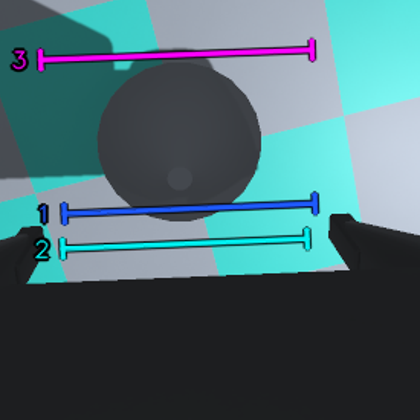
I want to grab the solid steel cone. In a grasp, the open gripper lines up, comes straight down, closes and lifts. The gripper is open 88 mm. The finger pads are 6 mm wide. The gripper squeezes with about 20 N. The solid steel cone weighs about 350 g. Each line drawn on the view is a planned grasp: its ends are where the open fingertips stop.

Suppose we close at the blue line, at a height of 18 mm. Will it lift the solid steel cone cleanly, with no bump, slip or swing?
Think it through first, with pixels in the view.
Open fingertips: (64, 213) and (315, 203)
Way in: clear.
The fingers overlap it by 4 mm from their tips.
They only catch its edge, so the first finger pushes it aside.
Answer: No.
